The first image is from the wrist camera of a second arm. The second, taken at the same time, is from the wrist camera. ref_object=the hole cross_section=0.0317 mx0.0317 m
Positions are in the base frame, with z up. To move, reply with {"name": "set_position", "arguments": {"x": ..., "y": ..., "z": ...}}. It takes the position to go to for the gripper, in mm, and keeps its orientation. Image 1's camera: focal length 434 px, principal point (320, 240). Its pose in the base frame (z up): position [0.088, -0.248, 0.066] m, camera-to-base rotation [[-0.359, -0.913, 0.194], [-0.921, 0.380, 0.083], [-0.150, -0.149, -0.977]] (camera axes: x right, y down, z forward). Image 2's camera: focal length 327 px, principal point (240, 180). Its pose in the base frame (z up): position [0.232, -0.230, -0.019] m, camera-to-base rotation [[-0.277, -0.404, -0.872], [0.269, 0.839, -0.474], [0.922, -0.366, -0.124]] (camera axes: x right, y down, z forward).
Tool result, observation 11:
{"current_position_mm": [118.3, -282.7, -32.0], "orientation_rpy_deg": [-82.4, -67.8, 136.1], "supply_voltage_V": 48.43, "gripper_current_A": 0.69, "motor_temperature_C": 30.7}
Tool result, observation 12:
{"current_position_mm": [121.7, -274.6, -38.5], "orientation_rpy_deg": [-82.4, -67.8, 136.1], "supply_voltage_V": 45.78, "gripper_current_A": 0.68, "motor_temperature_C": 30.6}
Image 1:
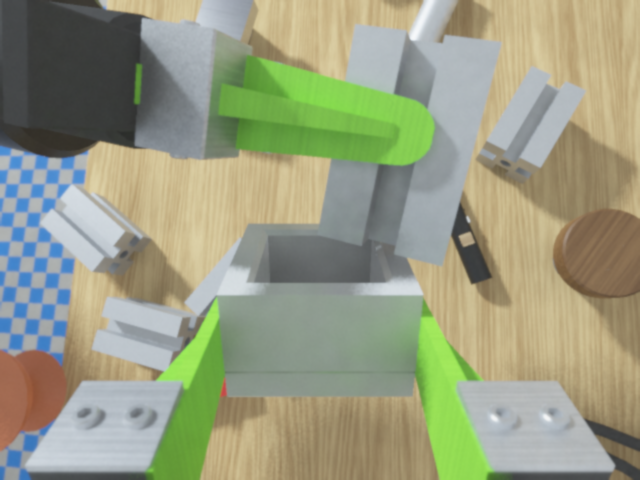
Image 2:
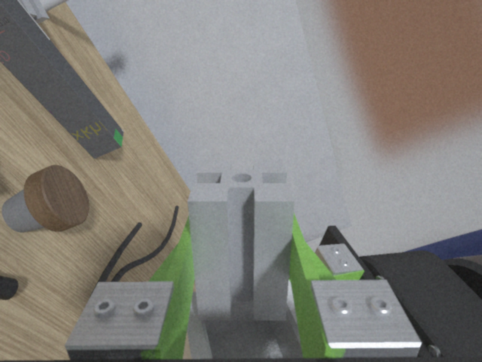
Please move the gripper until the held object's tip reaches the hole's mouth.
{"name": "set_position", "arguments": {"x": 124.7, "y": -256.4, "z": -38.1}}
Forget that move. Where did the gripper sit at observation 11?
[118.3, -282.7, -32.0]
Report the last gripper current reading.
0.68 A
